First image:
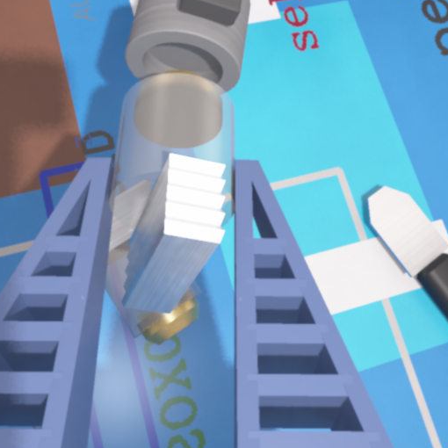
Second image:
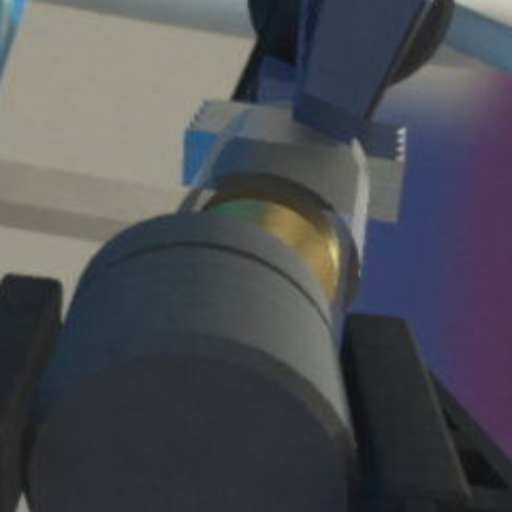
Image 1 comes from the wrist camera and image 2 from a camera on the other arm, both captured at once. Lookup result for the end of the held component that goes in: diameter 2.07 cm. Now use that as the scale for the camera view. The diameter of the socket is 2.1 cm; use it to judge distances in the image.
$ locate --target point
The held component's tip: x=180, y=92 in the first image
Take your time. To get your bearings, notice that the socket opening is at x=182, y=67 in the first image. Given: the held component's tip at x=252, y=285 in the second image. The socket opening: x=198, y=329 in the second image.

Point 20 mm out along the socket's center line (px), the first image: x=169, y=134
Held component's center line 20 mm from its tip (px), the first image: x=175, y=158
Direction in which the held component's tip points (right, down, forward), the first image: [0.00, -0.79, 0.62]
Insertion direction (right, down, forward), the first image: [0.13, -0.87, 0.48]
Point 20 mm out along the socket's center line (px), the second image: x=205, y=244
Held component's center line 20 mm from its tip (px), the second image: x=276, y=211
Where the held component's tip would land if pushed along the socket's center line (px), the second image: x=253, y=338
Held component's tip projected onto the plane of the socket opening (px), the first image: x=187, y=54

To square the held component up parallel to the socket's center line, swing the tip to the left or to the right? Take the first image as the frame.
Right

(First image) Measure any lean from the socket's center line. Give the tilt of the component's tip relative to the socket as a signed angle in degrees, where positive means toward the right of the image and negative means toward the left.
-5°

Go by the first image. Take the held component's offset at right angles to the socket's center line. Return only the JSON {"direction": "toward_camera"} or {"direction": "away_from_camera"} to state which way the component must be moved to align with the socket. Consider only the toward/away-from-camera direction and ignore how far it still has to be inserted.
{"direction": "away_from_camera"}

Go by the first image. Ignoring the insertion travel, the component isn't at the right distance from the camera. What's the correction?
Move it farther from the camera.

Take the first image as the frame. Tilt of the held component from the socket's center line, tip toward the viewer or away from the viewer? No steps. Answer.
Away

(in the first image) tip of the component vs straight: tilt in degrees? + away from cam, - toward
+10°

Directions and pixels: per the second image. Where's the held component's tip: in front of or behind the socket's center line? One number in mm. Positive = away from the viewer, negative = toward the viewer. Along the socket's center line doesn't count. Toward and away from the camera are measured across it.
0.8

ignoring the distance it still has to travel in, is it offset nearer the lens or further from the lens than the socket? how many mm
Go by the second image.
further from the lens, 0.8 mm
